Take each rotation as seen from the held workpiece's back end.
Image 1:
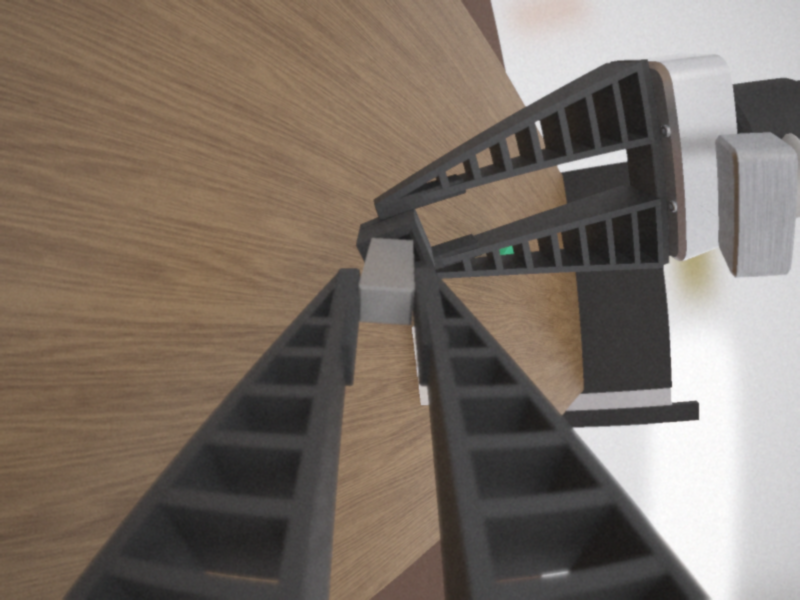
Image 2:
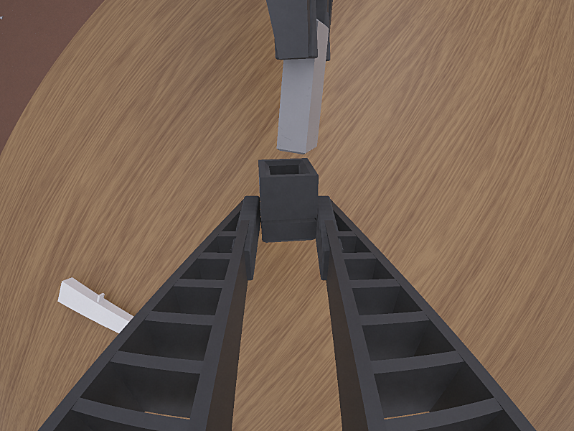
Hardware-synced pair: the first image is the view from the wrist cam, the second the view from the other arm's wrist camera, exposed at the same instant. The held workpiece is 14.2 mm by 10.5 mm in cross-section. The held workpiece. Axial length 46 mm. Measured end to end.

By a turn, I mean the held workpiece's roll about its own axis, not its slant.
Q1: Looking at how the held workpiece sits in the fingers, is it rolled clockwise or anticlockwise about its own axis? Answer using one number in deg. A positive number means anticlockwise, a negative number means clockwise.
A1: -2.7
